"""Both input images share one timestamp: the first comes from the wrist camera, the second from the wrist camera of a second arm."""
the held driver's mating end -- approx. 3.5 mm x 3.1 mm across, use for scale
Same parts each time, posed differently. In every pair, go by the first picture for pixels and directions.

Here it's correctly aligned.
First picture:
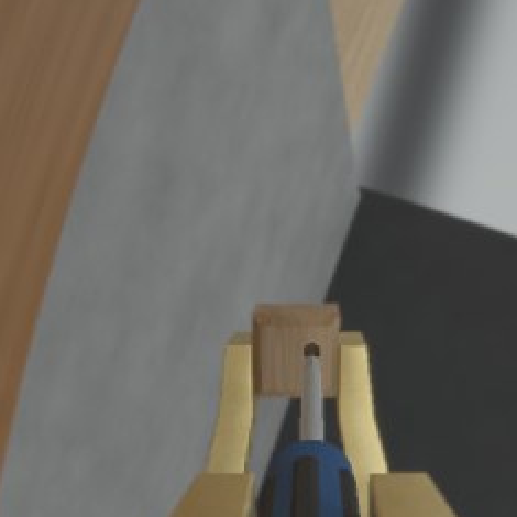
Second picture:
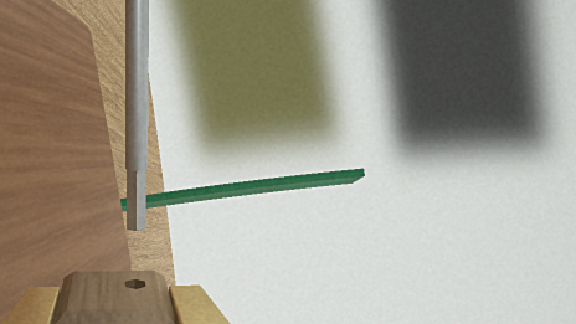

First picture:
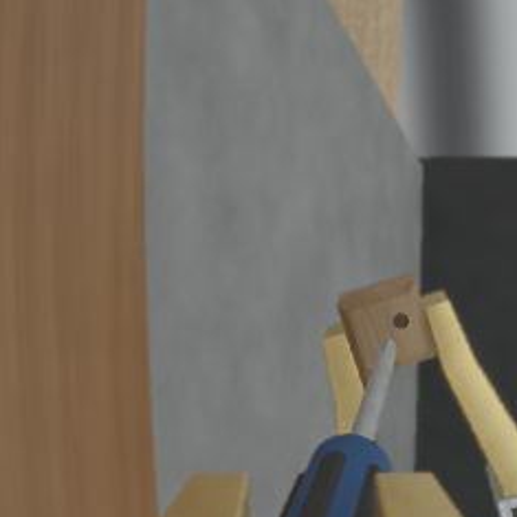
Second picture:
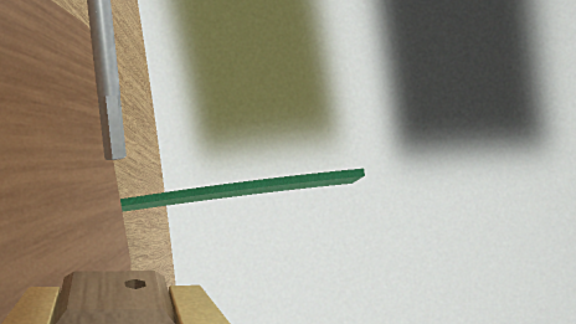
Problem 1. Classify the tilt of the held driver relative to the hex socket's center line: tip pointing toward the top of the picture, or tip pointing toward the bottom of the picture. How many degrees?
1.3 degrees up

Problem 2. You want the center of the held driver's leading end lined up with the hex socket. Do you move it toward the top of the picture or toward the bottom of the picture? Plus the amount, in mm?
0.8 mm up

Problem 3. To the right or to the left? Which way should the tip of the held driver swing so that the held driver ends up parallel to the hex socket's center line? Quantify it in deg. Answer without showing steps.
5.6 degrees left
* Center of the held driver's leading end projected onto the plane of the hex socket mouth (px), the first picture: (387, 324)

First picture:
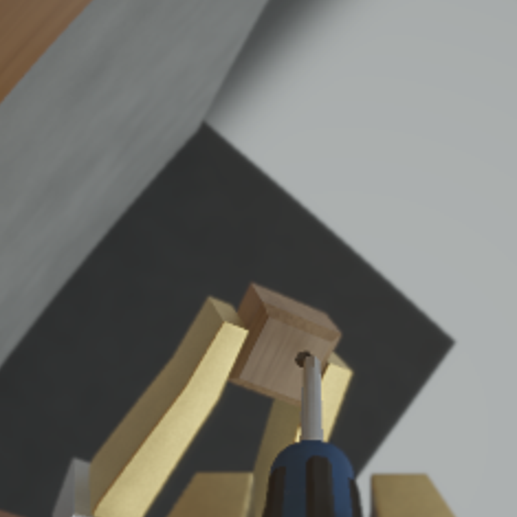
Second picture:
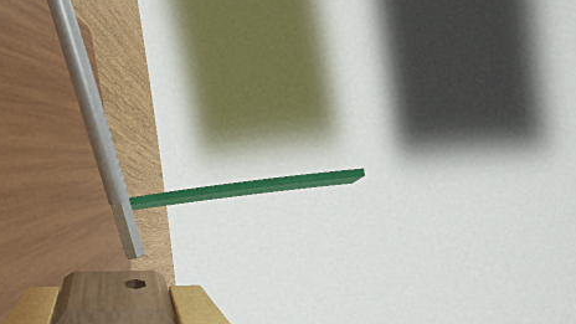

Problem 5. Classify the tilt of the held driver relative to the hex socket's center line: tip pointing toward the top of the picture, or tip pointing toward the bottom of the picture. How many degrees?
8.3 degrees down

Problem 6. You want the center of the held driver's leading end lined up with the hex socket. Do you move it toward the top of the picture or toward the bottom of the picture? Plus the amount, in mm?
1.0 mm down

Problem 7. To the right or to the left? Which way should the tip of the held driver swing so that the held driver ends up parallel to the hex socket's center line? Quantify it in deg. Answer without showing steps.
13.3 degrees left
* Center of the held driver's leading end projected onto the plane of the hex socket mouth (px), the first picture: (306, 354)
